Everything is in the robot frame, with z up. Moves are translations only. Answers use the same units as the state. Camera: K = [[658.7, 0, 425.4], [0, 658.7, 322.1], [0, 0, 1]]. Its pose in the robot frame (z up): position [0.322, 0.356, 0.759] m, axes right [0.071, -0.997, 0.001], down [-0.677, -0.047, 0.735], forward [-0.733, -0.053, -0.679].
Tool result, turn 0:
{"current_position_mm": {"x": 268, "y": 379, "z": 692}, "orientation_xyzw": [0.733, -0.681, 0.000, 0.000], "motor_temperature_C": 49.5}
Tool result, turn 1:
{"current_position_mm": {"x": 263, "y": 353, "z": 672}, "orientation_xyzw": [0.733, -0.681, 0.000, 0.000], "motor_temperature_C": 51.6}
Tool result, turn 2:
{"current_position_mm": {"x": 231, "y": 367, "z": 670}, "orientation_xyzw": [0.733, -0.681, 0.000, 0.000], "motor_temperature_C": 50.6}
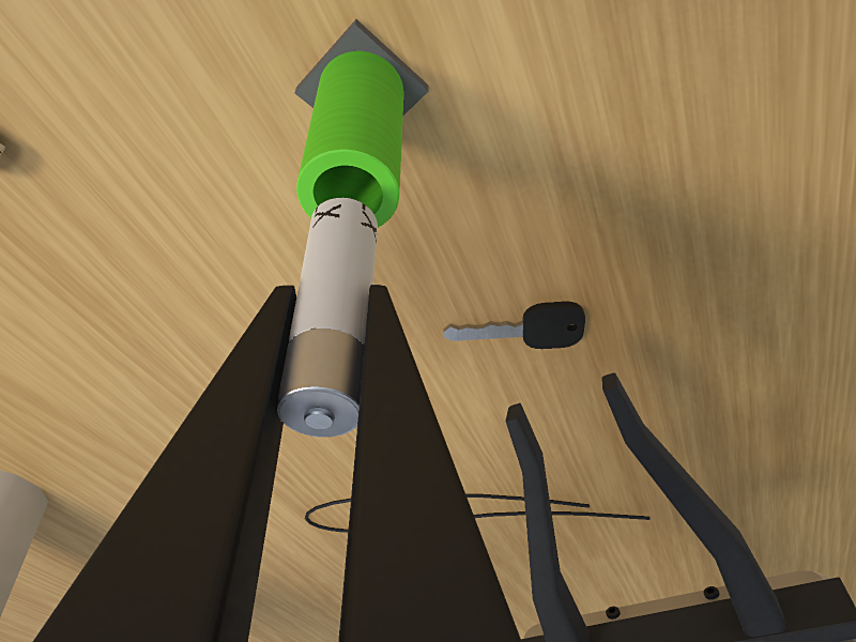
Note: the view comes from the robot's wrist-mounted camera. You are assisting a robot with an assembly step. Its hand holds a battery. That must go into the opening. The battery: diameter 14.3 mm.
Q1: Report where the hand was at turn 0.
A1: {"x": 268, "y": 379, "z": 692}
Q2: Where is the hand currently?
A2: {"x": 231, "y": 367, "z": 670}
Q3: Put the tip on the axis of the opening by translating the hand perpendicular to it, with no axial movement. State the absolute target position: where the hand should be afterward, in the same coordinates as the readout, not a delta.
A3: {"x": 231, "y": 367, "z": 670}
